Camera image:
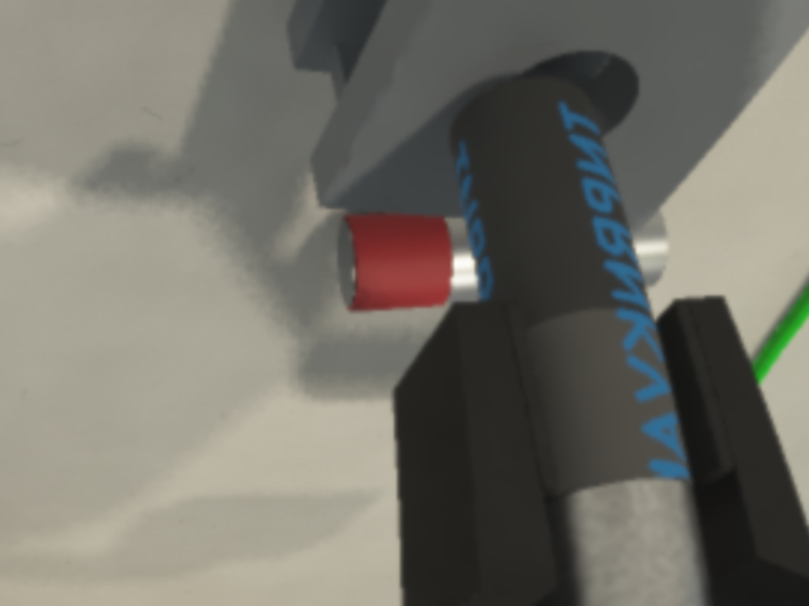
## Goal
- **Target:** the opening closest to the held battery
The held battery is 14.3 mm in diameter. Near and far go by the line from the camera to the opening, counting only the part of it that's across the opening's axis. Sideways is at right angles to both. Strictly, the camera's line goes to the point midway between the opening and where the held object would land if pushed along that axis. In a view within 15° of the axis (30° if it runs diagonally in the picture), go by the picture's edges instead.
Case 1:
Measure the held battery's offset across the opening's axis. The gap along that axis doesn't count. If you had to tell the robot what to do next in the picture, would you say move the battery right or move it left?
I'd say move it right.
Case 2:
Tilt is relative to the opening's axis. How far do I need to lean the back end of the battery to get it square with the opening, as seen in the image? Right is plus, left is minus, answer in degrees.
2°
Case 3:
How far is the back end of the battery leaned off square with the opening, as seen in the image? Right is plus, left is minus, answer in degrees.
-2°
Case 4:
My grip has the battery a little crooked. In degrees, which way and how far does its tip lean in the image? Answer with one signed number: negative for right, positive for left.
-2°
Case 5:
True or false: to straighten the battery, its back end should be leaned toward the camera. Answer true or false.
false
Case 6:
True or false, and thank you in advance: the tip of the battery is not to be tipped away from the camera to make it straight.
True
